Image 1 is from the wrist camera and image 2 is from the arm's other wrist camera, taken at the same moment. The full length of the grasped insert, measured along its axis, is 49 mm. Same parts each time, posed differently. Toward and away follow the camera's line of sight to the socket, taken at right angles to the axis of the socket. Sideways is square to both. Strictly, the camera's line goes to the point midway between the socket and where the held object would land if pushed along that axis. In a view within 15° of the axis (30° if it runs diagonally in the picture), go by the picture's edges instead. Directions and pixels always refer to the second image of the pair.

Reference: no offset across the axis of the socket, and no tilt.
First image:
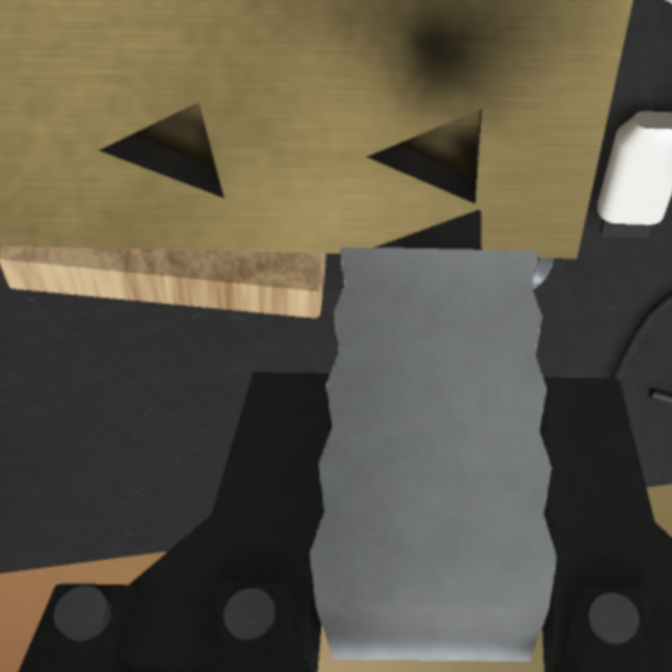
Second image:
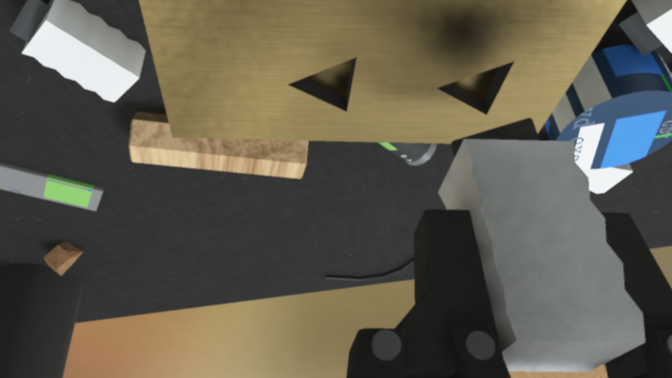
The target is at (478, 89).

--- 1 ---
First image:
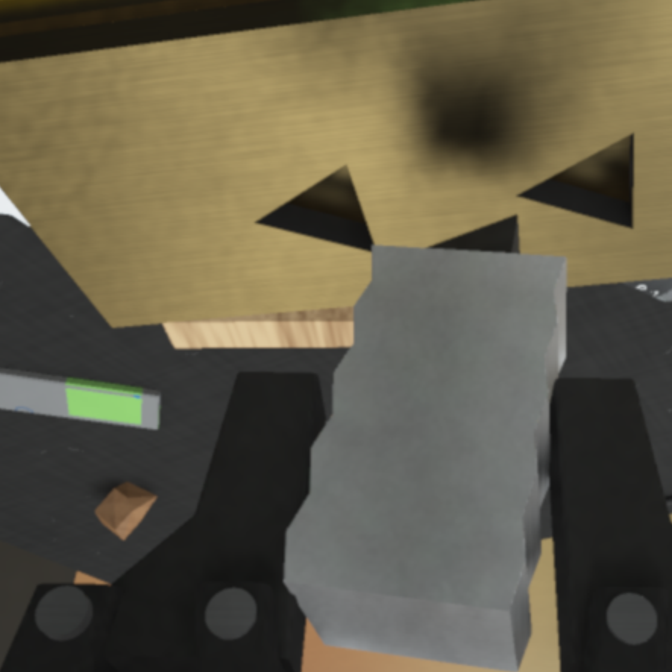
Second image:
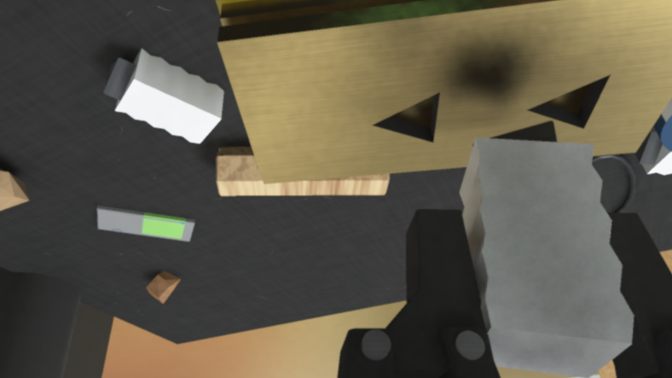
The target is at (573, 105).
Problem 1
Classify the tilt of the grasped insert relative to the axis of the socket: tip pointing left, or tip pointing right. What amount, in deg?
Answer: Right, 7°

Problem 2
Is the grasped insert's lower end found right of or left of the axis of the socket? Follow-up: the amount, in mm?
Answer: Left, 13.5 mm

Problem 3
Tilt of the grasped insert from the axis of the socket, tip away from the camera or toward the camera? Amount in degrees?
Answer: Away, 6°

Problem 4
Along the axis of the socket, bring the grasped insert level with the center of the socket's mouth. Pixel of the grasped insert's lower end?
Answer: (507, 111)

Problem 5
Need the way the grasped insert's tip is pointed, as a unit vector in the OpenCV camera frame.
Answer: [0.17, -0.81, 0.57]
